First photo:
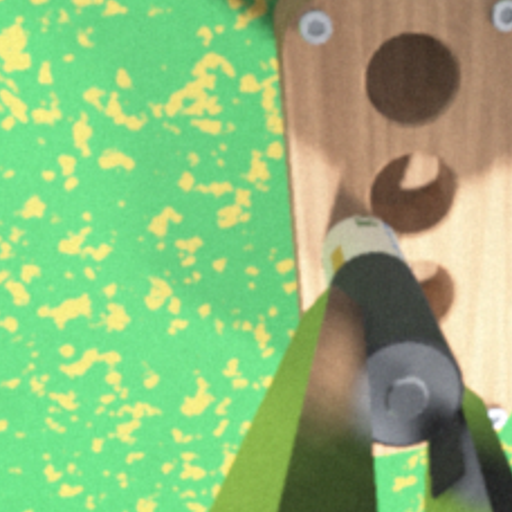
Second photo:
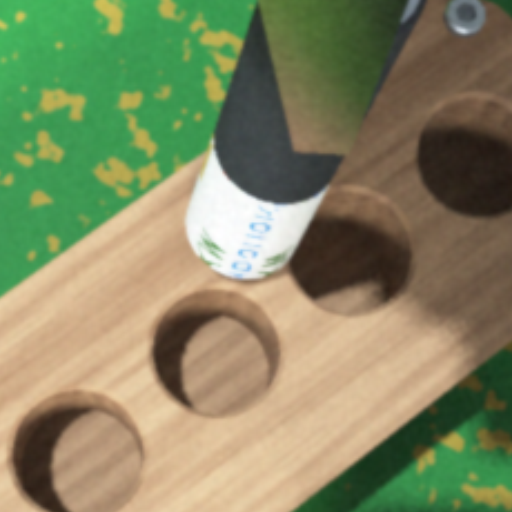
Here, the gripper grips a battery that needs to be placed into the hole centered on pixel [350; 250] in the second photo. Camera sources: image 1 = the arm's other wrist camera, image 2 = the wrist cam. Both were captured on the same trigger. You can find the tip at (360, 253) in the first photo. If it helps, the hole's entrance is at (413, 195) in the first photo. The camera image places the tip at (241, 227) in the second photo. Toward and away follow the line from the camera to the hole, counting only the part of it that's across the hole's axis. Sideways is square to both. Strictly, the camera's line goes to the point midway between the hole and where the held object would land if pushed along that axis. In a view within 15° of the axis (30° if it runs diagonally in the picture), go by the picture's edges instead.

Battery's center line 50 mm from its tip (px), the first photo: (405, 394)
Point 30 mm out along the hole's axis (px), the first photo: (461, 280)
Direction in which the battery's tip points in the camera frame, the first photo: [-0.16, -0.21, 0.97]
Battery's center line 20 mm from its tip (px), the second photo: (277, 145)
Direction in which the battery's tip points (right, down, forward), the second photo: [-0.18, 0.27, 0.95]
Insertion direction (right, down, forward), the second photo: [-0.08, 0.13, 0.99]
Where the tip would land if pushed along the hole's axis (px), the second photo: (240, 230)
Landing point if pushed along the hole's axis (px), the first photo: (359, 250)
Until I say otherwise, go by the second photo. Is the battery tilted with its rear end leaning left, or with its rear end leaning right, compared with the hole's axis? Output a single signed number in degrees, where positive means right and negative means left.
2
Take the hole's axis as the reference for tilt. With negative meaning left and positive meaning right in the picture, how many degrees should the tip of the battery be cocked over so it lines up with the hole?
2°
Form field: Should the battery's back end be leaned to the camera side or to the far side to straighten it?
The back end should be leaned 10° to the camera side.
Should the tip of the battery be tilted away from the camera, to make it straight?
Yes
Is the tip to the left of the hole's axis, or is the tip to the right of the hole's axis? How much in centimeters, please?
Left, 1.38 cm
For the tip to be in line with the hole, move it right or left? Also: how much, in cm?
Right, 1.38 cm
